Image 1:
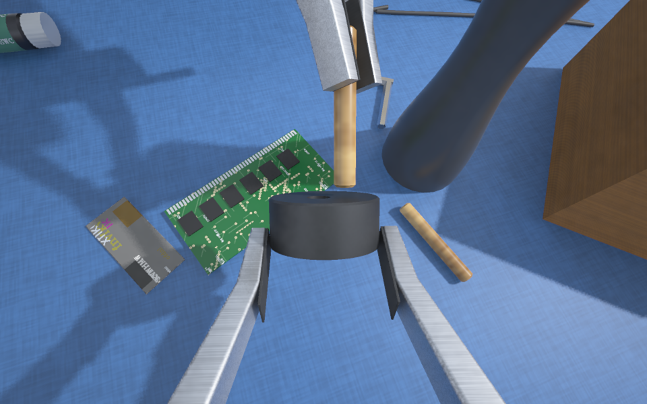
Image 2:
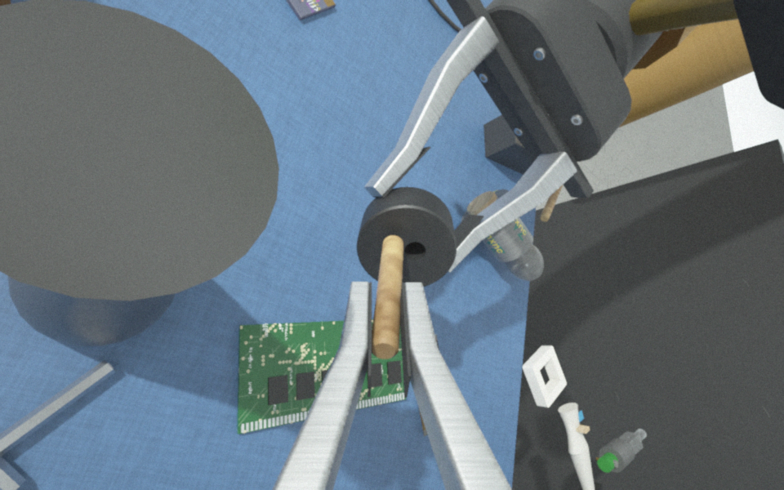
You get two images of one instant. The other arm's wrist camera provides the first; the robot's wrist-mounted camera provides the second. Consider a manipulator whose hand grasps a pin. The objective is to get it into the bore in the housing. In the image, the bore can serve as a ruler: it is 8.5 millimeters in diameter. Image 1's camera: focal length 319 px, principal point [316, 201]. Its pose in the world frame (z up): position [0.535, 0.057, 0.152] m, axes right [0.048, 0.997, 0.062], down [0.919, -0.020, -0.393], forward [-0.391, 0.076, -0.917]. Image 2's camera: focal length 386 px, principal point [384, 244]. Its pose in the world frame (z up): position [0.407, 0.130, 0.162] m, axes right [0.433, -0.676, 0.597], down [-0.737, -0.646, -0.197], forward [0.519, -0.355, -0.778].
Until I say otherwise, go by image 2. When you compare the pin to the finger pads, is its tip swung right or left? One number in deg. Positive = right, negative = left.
+5
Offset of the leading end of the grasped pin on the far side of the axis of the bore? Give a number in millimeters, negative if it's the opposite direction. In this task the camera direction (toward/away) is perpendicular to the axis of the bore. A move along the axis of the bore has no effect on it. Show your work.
Image 2: tip at [393, 243], bore at [415, 251]
Image 1: tip at [344, 187], bore at [318, 197]
Let g be the gap along the axis, d the offset away from image 2's camera, and s the offset to the right in image 2
s ≈ -8.6 mm
In image 2 it looks -3.1 mm out along the axis: 0.55 g + 0.84 d + 0.04 s = -3.1
In image 1 it looks 3.6 mm out along the axis: 0.99 g + 0.07 d - 0.09 s = 3.6
Solving: g = 3.2 mm, d = -5.4 mm
Answer: -5.4
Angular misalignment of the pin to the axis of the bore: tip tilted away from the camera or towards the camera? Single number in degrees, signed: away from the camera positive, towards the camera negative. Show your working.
Tip at [393, 243]
50 mm back along its center line: [384, 340]
If it were straight, that would be at [384, 340]
The difference has a component of 0.0 px towards the camera
At about 2.63 px/mm, that's 0.0 / 2.63 = 0.0 mm
Its back end leans asin(0.0 / 50) = 0° that way
Answer: 0
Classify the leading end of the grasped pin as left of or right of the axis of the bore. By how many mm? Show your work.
Tip at [393, 243], bore at [415, 251]
Gap along the axis ≈ 3.2 mm
Pushed straight in, it lands at [393, 238]
Its miss has a component of 21.9 px left
Scale that way ≈ 2.56 px/mm
Offset = 21.9 / 2.56 = 8.6 mm
Answer: 8.6 mm left
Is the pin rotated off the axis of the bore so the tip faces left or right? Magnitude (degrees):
0 degrees
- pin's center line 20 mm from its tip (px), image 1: [344, 130]
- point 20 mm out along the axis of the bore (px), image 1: [318, 139]
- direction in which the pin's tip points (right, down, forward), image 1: [0.01, 0.99, 0.13]
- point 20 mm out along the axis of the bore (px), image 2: [415, 282]
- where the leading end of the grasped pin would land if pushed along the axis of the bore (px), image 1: [344, 195]
